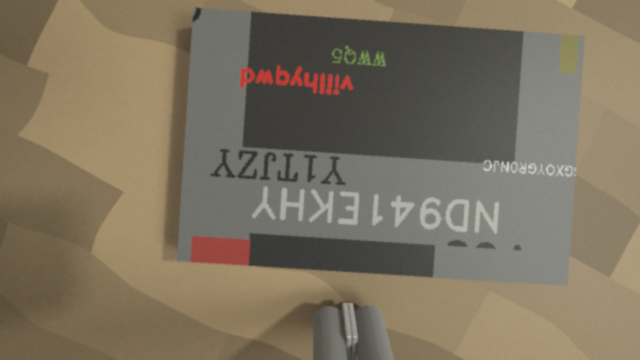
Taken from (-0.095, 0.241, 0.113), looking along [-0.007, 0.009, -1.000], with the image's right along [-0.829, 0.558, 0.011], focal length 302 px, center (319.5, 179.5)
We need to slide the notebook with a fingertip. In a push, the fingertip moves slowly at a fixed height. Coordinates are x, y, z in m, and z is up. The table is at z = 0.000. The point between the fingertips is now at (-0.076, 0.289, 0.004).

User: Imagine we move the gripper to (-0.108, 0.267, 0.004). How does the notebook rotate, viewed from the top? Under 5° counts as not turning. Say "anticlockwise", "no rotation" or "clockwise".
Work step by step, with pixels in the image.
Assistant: The push goes from (347, 316) to (388, 218).
In the image, it goes mostly up.
The center of mass is at (378, 149).
The push's line passes right of the center of mass.
Pushing up, right of the center of mass, turns it counterclockwise.
Answer: anticlockwise

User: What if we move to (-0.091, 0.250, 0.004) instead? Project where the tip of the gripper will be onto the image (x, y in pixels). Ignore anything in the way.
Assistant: (323, 204)
